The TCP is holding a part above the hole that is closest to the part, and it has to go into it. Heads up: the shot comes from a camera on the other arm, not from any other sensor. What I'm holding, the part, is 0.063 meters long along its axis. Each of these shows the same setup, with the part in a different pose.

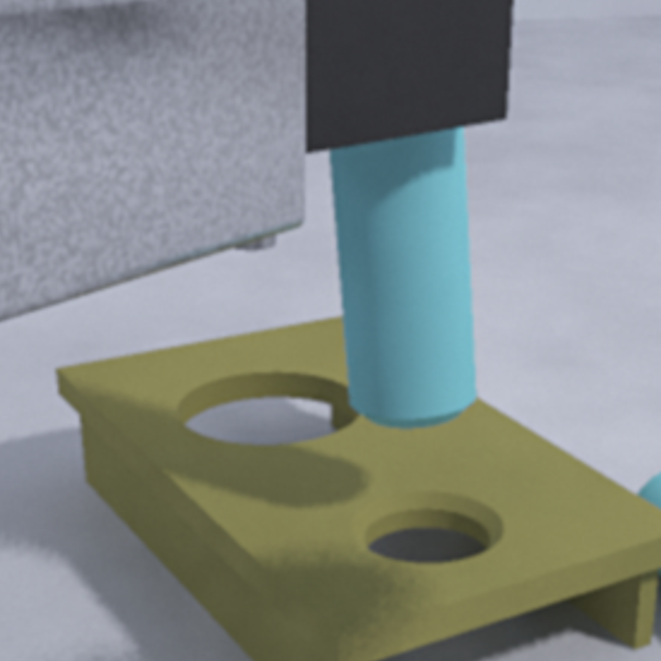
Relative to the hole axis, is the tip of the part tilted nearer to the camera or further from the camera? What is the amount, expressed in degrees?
3.9 degrees nearer
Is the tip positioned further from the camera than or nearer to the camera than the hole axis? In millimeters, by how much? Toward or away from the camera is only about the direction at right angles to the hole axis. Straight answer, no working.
5 mm further
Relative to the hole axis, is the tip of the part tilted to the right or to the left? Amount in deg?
4.1 degrees right
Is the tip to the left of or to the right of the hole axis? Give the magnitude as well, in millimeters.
2 mm left
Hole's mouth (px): [427, 525]
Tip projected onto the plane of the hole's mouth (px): [413, 509]
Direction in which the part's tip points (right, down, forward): [0.04, 0.92, 0.38]

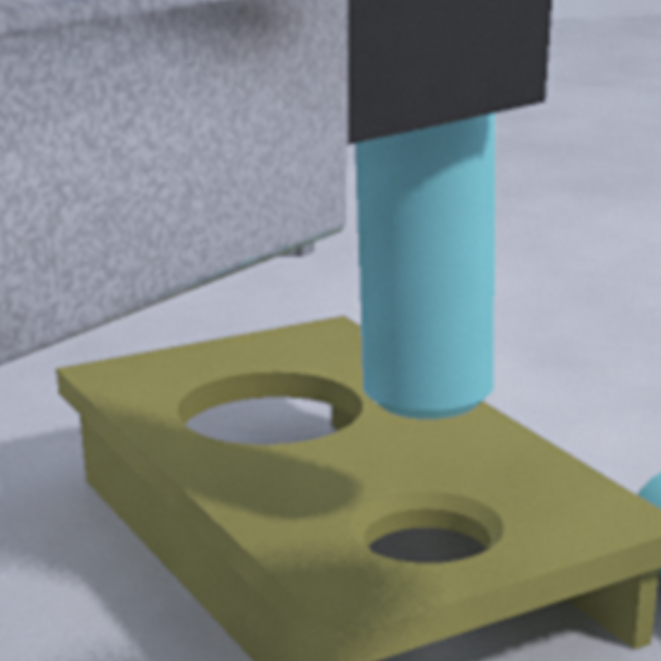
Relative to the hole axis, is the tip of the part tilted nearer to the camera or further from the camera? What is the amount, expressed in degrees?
2.1 degrees nearer
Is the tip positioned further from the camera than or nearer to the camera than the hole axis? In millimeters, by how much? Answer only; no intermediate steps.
0 mm
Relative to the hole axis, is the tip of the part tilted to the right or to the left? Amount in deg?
1.6 degrees right
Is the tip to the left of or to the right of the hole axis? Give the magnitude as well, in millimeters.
0 mm
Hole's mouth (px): [427, 525]
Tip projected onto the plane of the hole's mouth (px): [427, 526]
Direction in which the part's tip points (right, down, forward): [-0.01, 0.91, 0.41]

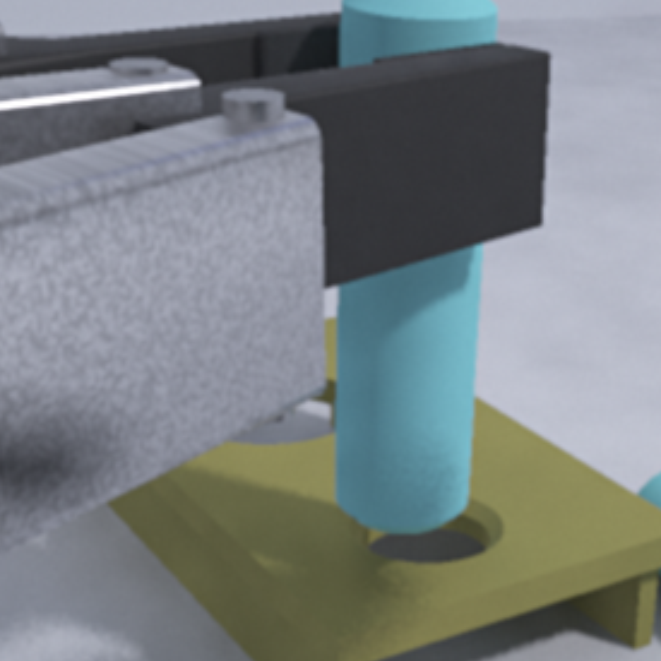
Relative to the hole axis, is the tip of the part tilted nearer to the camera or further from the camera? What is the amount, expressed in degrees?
1.9 degrees further
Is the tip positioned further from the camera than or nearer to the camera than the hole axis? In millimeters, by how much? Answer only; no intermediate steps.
8 mm nearer
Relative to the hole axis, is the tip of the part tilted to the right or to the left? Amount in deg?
1.6 degrees left
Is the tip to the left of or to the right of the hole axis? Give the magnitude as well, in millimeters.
3 mm left
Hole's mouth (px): [427, 525]
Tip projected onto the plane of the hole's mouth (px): [400, 556]
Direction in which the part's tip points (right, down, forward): [-0.07, 0.88, 0.47]
